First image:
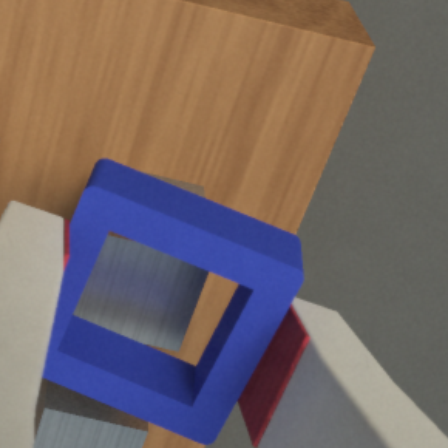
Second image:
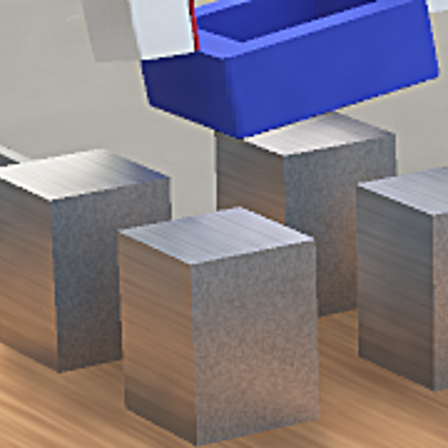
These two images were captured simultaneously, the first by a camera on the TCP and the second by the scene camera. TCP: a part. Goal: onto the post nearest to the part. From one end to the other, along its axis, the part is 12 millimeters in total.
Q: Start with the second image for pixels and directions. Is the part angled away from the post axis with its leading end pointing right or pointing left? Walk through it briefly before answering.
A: Leading end at (292, 91)
10 mm back along its center line: (280, 26)
If it were straight, that would be at (291, 25)
The difference has a component of 10.9 px left
At about 6.74 px/mm, that's 10.9 / 6.74 = 1.6 mm
Its back end leans asin(1.6 / 10) = 9° that way, so its leading end points right
Final answer: Right

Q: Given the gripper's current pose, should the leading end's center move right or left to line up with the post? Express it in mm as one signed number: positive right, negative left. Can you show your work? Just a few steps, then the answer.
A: Leading end at (292, 91), post at (304, 131)
Gap along the axis ≈ 4.7 mm
Pushed straight on, it lands at (293, 121)
Its miss has a component of 11.0 px left
Scale that way ≈ 6.7 px/mm
Offset = 11.0 / 6.7 = 1.6 mm
Final answer: +1.6

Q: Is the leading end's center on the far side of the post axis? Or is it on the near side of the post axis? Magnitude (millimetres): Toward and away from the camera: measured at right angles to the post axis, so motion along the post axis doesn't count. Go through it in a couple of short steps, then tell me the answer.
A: The second image: leading end at (292, 91), post at (304, 131)
The first image: leading end at (158, 284), post at (139, 294)
Let g be the gap along the axis, d the offset away from the second image's camera, and s the offset to the right in the second image
s ≈ -1.6 mm
In the second image it looks 6.0 mm out along the axis: 0.97 g + 0.26 d = 6.0
In the first image it looks 3.1 mm across the axis (right is positive): 0.75 d + 0.66 s = 3.1
Solving: g = 4.7 mm, d = 5.5 mm
Final answer: Far side, 5.5 mm

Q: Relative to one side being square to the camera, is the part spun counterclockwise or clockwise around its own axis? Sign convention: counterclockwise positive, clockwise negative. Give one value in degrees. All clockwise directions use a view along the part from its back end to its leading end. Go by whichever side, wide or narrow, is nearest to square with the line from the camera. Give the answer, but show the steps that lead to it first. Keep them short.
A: Across its leading end, its midline runs from (191, 122) to (391, 60)
Square to the camera, that would run from (181, 113) to (404, 68)
So it's rolled about 23° counterclockwise
Final answer: +23

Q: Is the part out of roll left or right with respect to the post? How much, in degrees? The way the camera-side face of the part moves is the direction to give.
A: Left, 6°
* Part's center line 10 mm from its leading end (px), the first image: (153, 314)
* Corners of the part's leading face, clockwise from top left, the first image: (99, 154), (304, 237), (213, 404), (27, 326)
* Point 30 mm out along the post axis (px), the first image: (141, 412)
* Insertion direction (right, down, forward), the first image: [0.10, -0.51, 0.85]
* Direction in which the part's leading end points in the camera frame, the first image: [0.21, -0.41, 0.89]
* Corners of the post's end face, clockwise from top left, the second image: (214, 127), (324, 107), (395, 134), (283, 155)
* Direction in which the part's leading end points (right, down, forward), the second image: [0.19, 0.90, 0.39]
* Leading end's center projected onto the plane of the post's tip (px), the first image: (158, 269)
